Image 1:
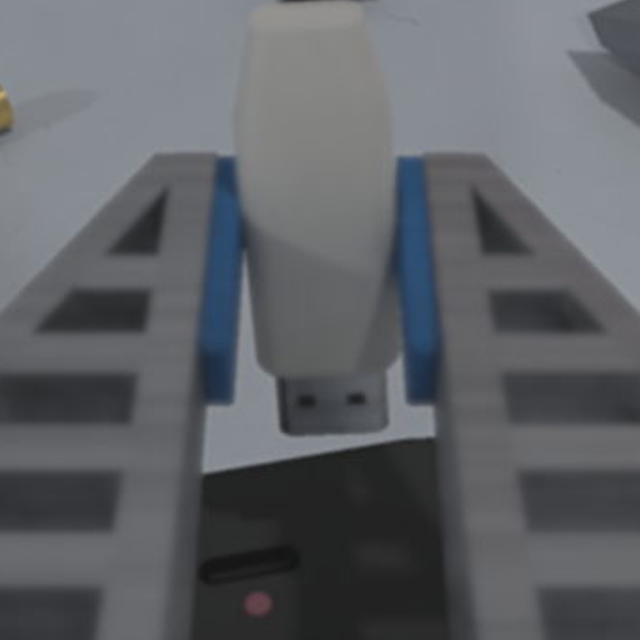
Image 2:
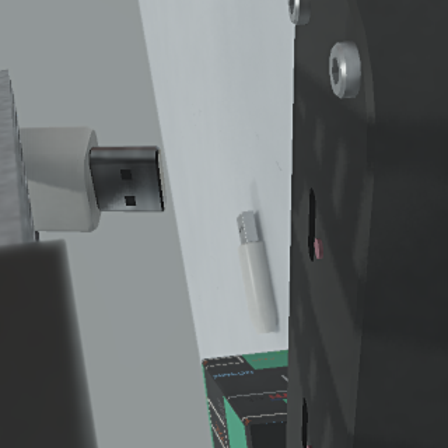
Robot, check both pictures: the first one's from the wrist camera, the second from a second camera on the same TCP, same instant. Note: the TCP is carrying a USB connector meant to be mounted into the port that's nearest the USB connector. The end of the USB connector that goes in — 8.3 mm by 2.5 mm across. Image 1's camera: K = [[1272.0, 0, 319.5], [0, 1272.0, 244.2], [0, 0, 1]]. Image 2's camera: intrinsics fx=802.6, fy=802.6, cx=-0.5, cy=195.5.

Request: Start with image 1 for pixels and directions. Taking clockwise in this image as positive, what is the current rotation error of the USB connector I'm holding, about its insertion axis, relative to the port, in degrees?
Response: +12°
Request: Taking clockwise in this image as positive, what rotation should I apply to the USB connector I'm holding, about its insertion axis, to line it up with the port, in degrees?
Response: -12°
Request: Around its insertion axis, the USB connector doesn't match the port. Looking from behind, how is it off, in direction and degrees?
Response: Clockwise by 12°
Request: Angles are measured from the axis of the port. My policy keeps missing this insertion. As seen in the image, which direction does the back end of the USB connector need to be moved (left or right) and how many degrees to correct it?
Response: Right, 2 degrees
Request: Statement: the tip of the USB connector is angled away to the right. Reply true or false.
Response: true
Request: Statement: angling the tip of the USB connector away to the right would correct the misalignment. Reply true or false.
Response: false
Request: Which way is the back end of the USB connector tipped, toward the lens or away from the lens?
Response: Away from the lens
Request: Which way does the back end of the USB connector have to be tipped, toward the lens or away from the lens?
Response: Toward the lens
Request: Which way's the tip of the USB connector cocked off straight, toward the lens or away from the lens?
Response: Toward
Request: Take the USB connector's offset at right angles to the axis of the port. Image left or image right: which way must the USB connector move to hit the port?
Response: Image left
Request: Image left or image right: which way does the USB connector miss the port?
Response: Image right
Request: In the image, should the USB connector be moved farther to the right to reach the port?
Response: No
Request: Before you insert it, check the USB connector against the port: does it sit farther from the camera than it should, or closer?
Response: Farther
